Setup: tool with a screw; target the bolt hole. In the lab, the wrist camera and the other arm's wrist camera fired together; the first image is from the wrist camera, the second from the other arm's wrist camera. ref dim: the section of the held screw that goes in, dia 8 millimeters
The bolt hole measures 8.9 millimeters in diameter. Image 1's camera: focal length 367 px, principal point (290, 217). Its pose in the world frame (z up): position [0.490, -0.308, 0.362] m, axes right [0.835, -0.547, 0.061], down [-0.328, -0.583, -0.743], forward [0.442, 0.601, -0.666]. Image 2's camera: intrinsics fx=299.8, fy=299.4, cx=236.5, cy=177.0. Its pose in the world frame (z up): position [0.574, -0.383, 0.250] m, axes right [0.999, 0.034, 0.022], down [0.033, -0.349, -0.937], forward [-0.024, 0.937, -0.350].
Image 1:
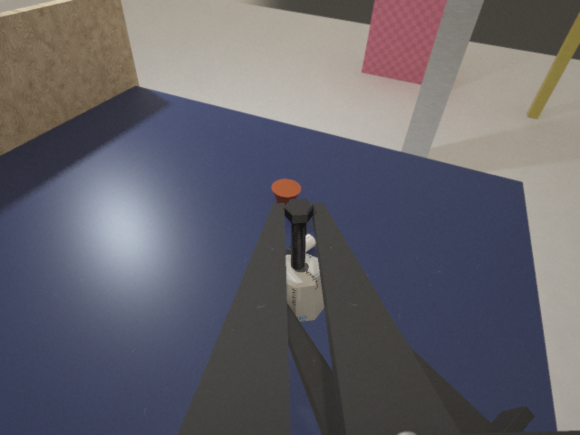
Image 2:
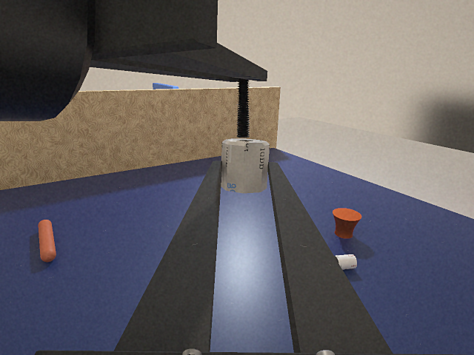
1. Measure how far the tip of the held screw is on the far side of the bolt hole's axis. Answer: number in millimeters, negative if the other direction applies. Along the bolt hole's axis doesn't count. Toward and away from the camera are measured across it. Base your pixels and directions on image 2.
0.2
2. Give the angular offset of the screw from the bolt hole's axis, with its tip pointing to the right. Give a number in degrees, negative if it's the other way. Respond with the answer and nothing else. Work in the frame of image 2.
2.1
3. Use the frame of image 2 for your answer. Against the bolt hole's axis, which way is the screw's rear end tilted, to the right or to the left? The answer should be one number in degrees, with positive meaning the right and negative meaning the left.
-2.1
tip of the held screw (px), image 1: (297, 265)
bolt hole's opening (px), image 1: (300, 266)
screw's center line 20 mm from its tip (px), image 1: (298, 237)
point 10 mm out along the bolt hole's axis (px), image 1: (301, 252)
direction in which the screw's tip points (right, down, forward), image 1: [0.00, 0.78, 0.63]
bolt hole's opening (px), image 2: (246, 140)
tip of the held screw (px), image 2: (243, 137)
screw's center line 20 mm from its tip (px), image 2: (243, 102)
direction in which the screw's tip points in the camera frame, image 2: [0.00, 0.96, 0.28]
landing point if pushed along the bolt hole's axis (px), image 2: (242, 140)
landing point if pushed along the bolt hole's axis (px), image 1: (297, 267)
